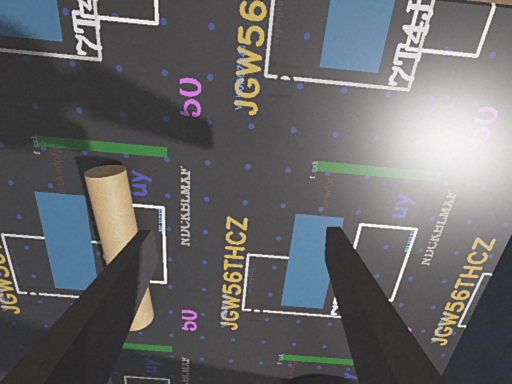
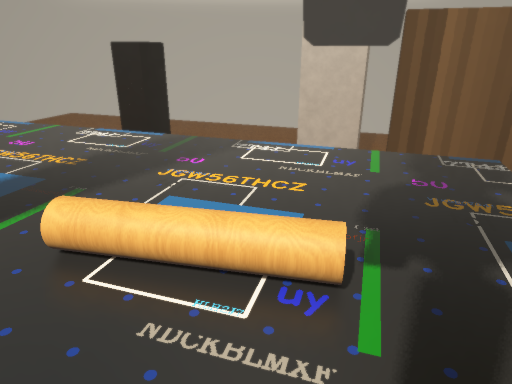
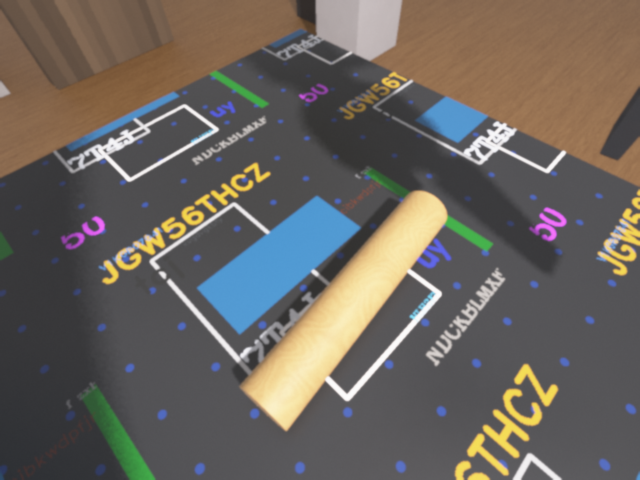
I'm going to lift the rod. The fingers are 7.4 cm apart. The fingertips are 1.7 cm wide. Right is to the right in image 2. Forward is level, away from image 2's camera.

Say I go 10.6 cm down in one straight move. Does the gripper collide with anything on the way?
Yes.
